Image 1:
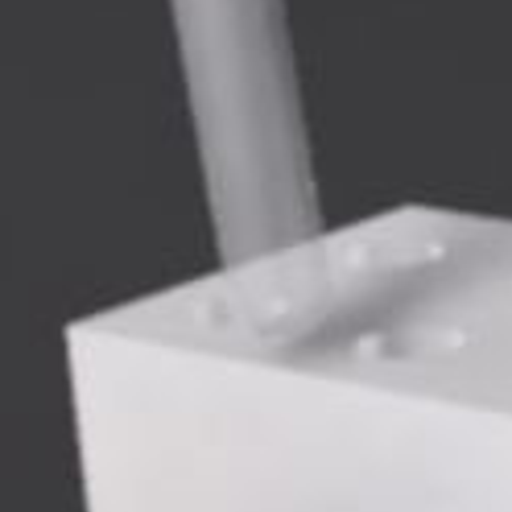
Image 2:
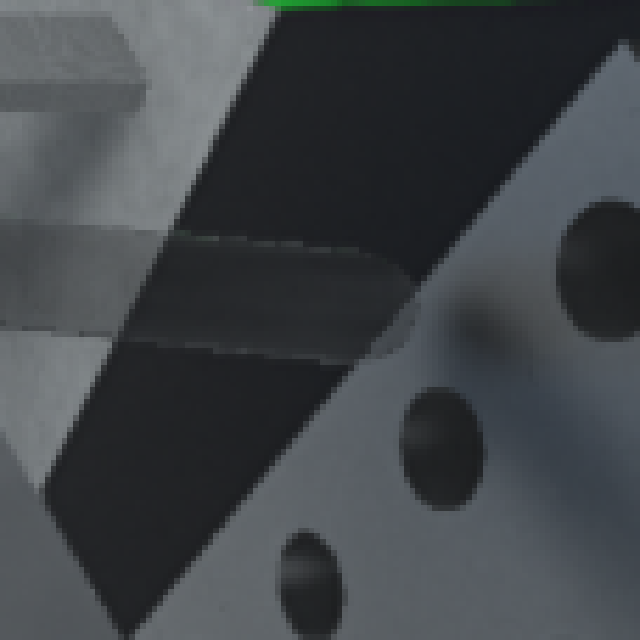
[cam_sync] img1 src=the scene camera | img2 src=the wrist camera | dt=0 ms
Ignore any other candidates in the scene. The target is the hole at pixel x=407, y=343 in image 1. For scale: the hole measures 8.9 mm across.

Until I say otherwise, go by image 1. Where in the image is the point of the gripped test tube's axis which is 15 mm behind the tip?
(256, 159)

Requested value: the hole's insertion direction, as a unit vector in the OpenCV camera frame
[0.08, 0.93, 0.36]

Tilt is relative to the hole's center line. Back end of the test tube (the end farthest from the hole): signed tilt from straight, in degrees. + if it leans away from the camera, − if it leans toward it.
-5°

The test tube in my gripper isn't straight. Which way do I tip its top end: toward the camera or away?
Away from the camera.

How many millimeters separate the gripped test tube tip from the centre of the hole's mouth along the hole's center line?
1.9 mm

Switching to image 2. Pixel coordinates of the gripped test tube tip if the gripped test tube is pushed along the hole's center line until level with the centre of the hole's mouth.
(434, 313)

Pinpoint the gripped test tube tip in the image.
(408, 312)

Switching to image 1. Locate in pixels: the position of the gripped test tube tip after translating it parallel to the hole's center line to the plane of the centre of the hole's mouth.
(291, 359)

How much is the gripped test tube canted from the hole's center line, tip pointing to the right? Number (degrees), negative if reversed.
+5

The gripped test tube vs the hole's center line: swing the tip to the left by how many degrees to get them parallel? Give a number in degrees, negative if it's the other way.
+5

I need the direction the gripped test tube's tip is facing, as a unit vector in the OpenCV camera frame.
[0.15, 0.89, 0.44]

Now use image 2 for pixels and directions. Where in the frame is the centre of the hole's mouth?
(440, 449)

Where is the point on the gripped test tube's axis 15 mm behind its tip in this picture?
(192, 291)

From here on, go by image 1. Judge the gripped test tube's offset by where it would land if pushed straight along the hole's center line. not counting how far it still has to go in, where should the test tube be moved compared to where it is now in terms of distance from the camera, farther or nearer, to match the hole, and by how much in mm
farther, 1.7 mm

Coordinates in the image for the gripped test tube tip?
(288, 336)
